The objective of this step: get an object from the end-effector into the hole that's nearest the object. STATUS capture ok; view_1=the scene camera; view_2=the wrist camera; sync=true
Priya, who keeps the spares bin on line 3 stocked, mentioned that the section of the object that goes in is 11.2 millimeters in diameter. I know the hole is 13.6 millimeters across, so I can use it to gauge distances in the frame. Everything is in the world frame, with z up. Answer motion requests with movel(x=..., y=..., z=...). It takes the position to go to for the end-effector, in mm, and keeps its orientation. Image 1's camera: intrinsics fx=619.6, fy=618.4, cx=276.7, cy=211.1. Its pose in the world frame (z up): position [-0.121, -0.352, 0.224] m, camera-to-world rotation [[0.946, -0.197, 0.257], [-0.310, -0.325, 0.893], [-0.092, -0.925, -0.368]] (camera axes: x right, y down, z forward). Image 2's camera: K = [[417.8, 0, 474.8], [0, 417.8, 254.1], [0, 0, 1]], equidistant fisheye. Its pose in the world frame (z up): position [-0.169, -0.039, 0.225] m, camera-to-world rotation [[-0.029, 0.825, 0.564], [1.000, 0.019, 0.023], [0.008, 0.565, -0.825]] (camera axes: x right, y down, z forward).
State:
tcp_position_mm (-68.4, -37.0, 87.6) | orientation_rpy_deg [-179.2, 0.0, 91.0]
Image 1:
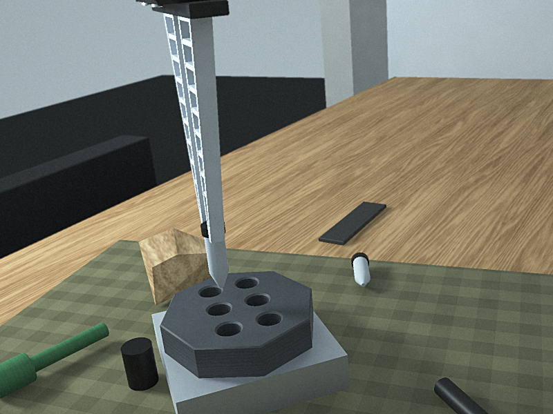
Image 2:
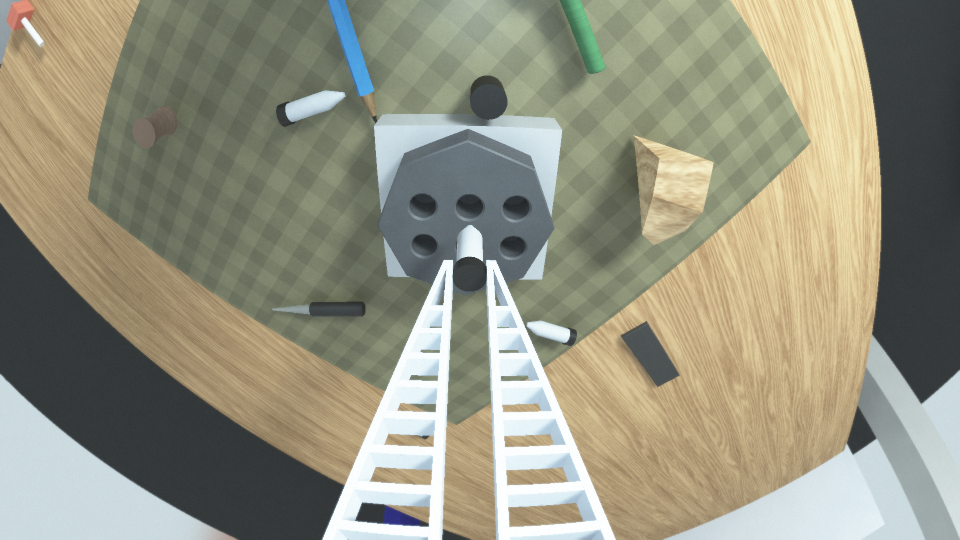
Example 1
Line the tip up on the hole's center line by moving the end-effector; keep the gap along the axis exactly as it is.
movel(x=-71.6, y=-37.4, z=87.6)

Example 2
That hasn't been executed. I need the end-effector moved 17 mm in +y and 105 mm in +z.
movel(x=-68.4, y=-20.0, z=192.6)
